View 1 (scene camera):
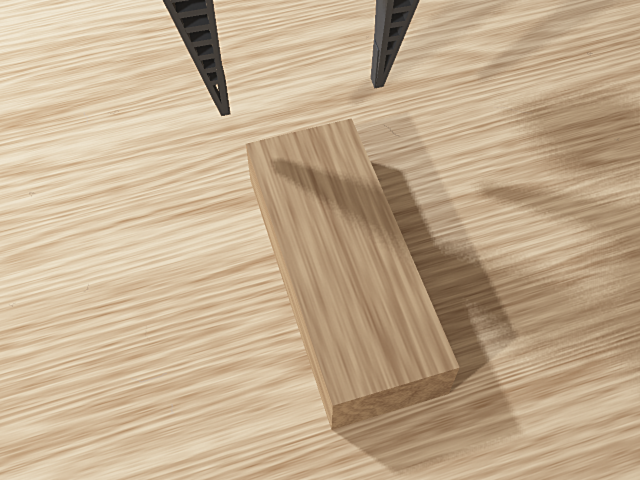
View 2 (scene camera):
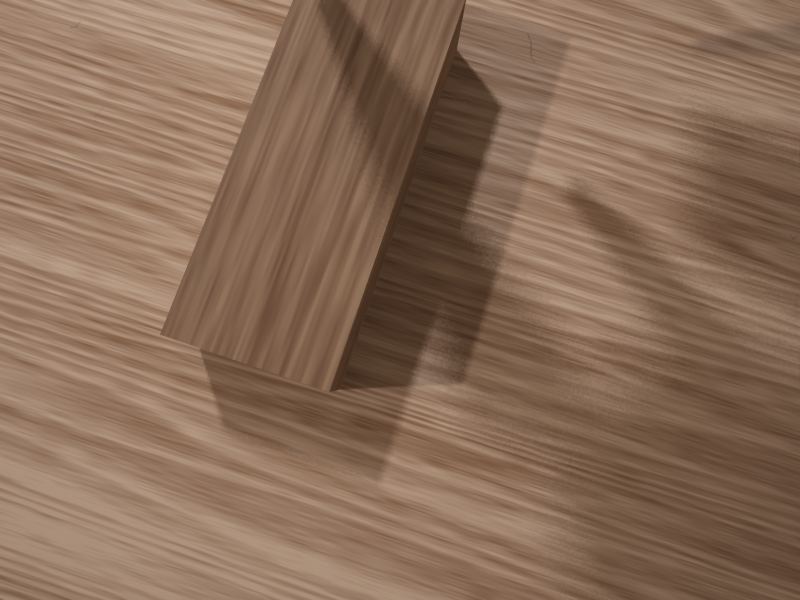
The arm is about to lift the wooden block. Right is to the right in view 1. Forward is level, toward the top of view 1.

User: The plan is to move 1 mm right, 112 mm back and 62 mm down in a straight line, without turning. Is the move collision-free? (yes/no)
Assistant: no
